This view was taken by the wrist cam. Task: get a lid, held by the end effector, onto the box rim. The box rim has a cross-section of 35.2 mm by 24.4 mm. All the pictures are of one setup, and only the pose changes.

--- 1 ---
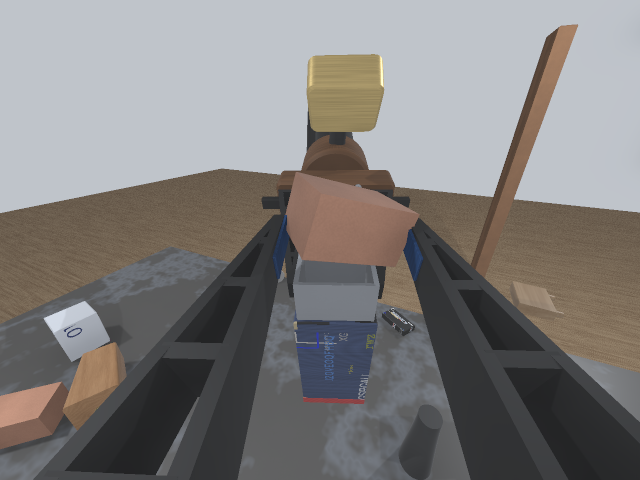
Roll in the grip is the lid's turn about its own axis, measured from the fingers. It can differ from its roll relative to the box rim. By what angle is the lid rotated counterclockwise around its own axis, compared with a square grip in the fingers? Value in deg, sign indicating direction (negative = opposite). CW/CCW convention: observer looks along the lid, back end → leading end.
23
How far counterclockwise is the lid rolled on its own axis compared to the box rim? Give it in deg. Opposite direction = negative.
22
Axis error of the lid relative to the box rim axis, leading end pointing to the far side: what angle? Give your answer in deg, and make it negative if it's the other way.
-13
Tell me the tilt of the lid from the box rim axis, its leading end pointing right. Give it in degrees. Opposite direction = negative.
-17
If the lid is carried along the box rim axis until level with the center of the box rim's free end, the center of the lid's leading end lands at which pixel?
(336, 265)

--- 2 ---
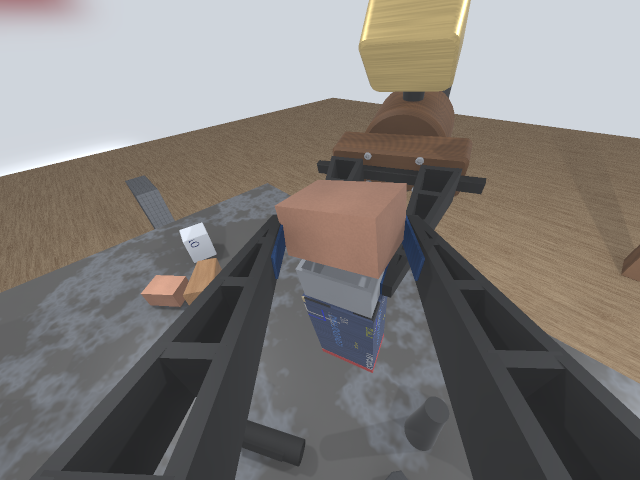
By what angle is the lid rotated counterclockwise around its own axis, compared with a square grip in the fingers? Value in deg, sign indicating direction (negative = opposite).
-31
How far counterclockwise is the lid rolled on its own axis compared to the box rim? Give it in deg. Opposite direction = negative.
-5
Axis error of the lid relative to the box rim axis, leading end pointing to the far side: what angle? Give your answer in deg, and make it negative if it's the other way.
-16
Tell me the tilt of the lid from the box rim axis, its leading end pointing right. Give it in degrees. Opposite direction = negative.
1
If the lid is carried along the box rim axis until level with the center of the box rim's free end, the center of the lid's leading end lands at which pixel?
(347, 258)

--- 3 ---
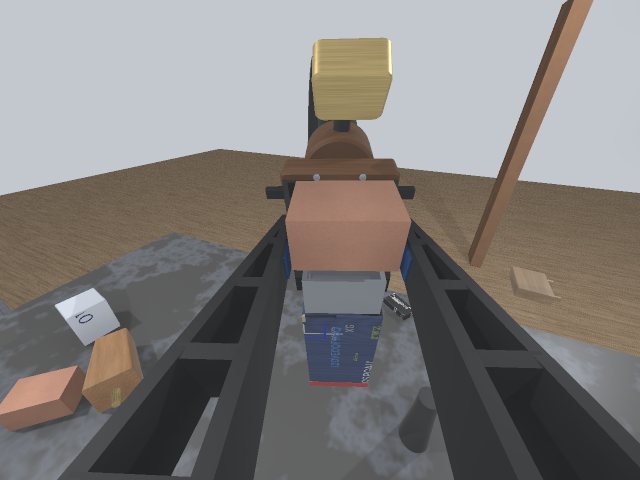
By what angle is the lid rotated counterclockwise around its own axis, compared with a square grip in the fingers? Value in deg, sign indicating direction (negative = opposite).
0
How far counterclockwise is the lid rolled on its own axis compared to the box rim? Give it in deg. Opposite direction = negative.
0
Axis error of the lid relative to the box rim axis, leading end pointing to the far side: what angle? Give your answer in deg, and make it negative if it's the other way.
0
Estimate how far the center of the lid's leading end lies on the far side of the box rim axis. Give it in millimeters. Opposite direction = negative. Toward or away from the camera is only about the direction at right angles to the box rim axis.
0.0
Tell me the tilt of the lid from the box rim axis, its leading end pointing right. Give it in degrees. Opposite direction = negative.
0
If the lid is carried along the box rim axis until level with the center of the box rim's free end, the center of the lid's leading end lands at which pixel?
(343, 261)

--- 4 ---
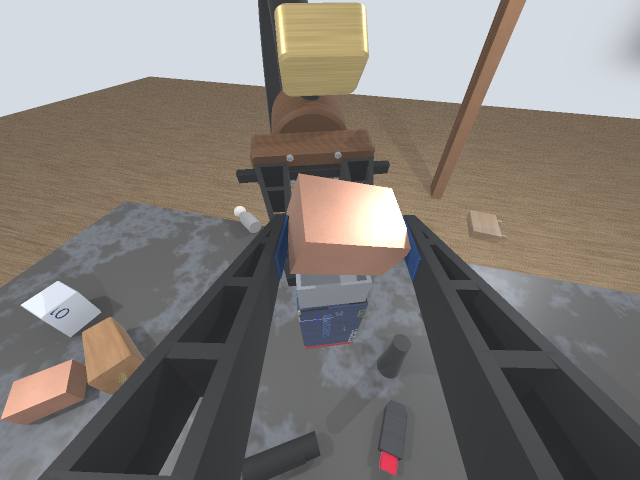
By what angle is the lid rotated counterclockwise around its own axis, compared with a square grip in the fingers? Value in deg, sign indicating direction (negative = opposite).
9
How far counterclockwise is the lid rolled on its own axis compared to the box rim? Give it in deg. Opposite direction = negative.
1
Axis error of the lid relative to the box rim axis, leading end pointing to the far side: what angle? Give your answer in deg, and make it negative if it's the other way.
1
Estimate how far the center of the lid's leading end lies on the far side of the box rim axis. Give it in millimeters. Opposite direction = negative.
0.4
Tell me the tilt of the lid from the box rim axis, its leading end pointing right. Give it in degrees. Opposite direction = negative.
-18
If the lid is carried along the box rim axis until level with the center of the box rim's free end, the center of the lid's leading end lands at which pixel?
(332, 262)

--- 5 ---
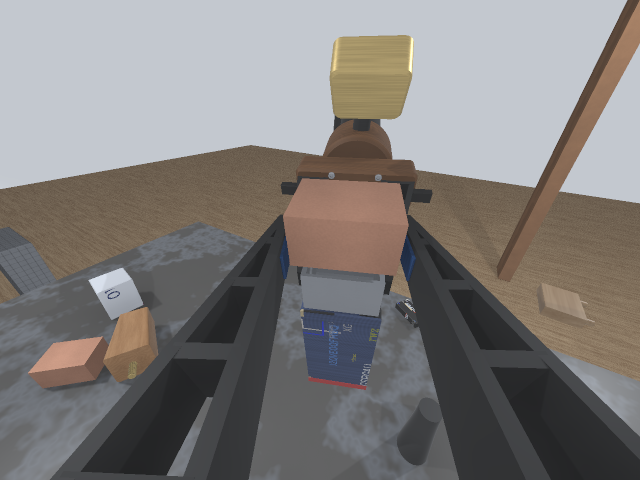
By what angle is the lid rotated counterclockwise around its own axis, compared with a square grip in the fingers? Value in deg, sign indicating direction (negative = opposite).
-7
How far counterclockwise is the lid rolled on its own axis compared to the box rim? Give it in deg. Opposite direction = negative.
0
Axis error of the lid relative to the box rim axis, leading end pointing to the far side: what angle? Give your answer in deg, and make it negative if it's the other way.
0
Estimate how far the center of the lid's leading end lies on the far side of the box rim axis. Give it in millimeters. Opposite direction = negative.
-0.1
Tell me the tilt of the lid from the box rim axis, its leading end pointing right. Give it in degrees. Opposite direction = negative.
0
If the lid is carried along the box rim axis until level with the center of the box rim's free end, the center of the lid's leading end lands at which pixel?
(344, 259)

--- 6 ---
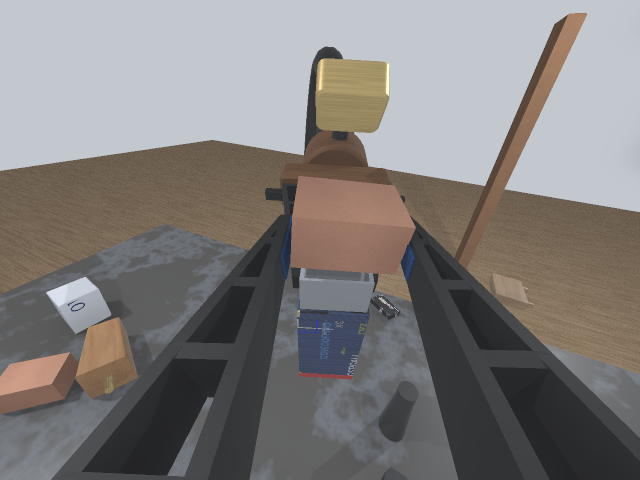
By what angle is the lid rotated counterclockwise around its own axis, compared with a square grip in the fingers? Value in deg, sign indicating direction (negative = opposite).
2
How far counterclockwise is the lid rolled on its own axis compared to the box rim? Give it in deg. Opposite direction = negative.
3
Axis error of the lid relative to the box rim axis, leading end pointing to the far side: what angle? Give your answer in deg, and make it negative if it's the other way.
0
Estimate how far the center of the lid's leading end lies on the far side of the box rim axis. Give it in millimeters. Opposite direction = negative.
-7.8
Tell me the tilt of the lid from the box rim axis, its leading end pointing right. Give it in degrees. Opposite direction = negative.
-4
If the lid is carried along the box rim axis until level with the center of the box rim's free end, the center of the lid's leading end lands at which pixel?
(337, 275)

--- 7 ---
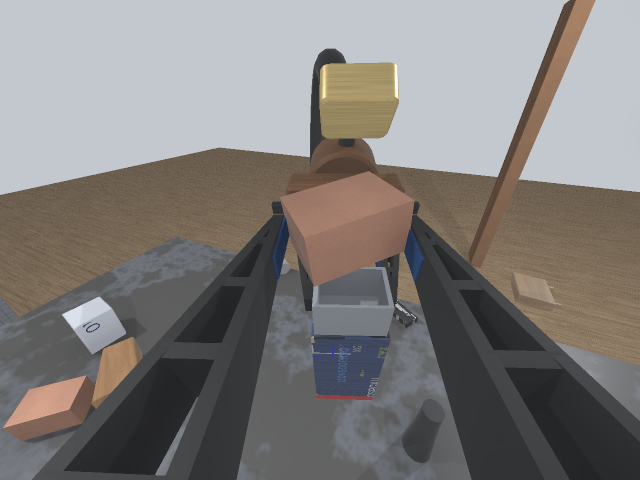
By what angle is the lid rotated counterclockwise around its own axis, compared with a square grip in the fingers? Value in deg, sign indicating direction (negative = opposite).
25
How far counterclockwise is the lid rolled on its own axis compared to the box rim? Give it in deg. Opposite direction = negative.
25
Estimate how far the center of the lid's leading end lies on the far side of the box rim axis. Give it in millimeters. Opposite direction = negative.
4.7
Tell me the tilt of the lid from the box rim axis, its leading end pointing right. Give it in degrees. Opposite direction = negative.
5
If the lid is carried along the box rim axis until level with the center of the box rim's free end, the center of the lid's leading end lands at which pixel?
(344, 277)

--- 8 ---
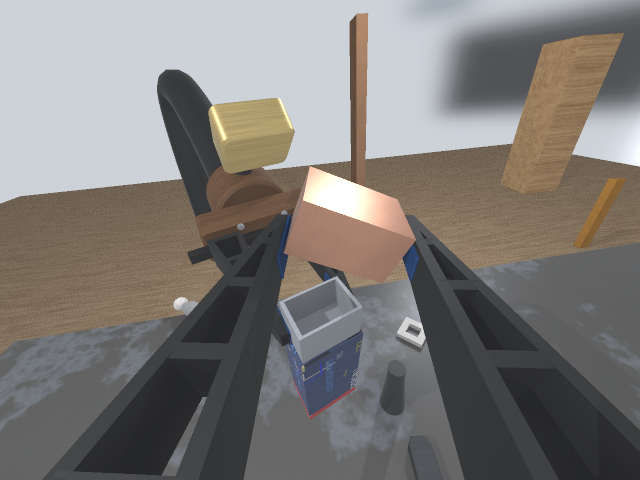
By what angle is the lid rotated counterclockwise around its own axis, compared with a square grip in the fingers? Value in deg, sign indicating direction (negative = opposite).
0
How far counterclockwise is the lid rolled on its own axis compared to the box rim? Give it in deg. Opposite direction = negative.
-32
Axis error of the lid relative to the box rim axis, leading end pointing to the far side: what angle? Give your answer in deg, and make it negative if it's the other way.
-2
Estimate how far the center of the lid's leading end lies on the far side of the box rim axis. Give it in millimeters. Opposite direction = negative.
4.3
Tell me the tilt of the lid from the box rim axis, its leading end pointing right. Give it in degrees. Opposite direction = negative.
-22
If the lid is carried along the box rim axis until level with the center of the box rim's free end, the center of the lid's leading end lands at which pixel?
(333, 297)
